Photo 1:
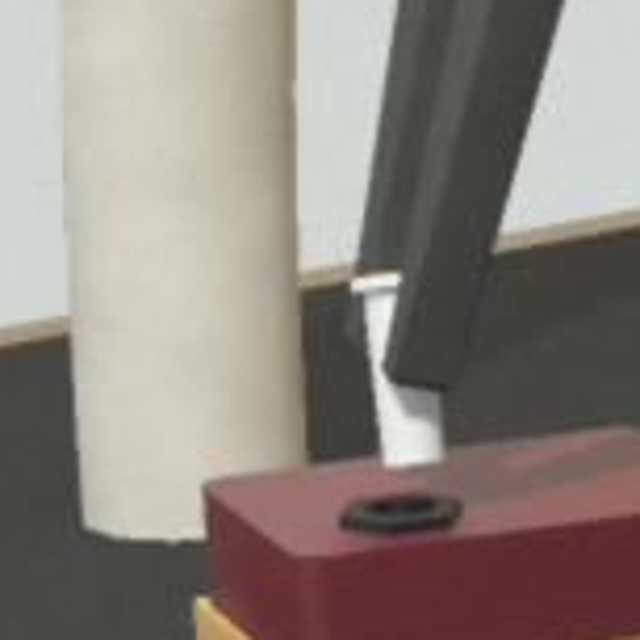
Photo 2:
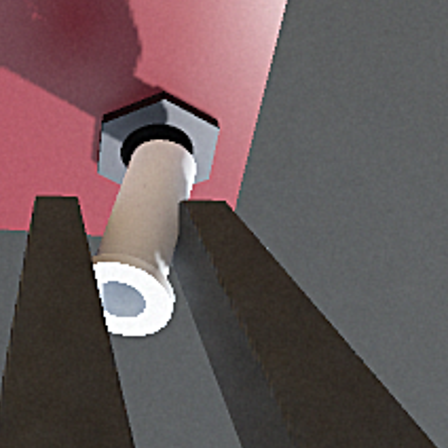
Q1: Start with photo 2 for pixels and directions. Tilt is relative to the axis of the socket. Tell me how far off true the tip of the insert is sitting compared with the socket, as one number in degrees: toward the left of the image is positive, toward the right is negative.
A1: -14°
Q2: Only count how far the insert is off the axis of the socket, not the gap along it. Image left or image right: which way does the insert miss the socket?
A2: Image right
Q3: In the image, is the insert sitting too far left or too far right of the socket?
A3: Right
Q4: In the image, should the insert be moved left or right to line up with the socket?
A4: Left
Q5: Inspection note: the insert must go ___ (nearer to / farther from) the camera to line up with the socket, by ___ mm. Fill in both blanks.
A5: Farther from, 2.9 mm
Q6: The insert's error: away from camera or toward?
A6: Toward the camera.
